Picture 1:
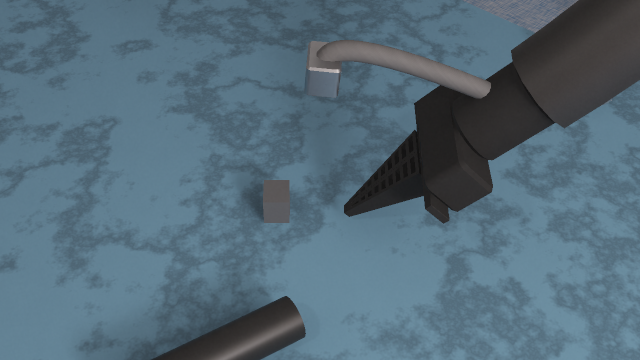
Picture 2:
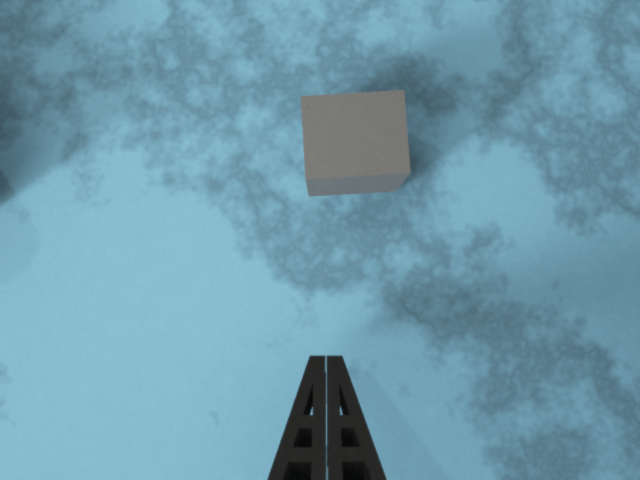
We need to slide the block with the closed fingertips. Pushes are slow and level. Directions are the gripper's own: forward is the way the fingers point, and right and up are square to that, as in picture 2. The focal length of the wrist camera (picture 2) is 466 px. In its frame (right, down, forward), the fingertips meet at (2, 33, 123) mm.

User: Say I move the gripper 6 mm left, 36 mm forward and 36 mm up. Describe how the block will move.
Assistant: It slides, and turns clockwise by about 15° (seen from above).

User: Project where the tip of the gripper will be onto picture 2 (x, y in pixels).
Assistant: (304, 173)

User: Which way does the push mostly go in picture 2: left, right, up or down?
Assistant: up

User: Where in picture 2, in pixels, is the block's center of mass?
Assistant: (352, 147)

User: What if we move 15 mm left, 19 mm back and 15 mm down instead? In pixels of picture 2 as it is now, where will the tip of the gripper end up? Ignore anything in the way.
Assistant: (266, 460)

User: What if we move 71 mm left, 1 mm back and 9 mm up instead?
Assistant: (43, 344)

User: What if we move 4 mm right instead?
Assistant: (340, 362)

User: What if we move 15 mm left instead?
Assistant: (271, 363)
